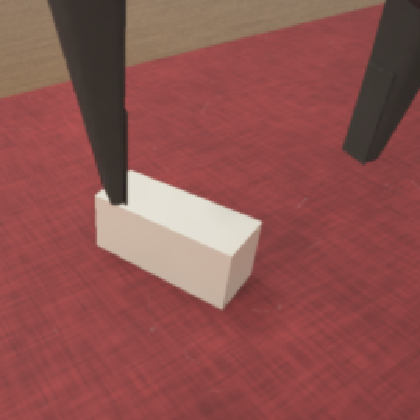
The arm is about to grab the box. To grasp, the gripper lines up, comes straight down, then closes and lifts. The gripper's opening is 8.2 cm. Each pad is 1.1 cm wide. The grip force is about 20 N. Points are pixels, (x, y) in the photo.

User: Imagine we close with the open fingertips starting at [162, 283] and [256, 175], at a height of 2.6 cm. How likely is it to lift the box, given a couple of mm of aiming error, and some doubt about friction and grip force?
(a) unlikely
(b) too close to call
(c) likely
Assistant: b
